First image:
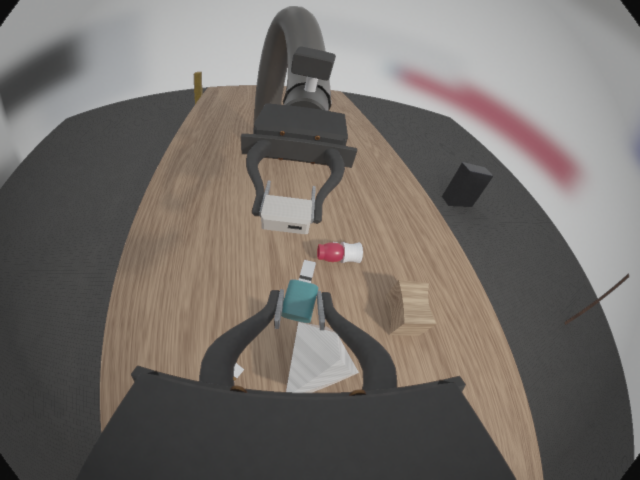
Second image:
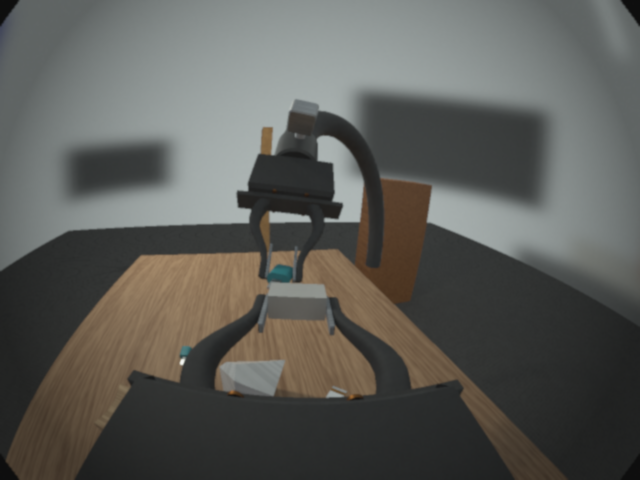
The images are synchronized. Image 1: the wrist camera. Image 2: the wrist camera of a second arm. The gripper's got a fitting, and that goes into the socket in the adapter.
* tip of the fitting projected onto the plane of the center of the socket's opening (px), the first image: [311, 237]
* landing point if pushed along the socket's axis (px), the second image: [268, 301]
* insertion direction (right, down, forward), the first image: [0.03, -0.81, 0.58]

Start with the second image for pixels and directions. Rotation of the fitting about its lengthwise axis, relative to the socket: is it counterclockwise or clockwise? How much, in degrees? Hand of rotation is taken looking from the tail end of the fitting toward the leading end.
counterclockwise, 4°

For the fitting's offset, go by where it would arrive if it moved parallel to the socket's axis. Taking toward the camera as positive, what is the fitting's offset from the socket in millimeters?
-11.0 mm

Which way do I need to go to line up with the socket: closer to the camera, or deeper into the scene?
Closer to the camera.
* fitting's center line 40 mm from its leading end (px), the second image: [283, 271]
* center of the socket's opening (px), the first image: [294, 227]
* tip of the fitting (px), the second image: [271, 288]
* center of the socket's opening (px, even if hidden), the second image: [287, 291]
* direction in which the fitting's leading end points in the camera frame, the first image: [0.20, -0.78, 0.59]
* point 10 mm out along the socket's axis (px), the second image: [287, 285]

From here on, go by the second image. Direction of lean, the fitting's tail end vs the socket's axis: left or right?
right

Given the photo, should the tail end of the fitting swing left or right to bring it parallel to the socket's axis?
left
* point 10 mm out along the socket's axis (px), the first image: [293, 239]
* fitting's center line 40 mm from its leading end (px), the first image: [295, 316]
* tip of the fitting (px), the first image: [310, 261]

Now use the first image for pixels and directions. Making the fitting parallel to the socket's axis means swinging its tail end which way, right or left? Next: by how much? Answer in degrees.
right, 10°

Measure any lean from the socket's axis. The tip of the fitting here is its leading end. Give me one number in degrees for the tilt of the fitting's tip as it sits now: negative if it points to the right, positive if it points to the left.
-10°

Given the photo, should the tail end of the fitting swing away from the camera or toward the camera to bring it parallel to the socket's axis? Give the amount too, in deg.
0°

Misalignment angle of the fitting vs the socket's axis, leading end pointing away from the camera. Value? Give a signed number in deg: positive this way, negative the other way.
0
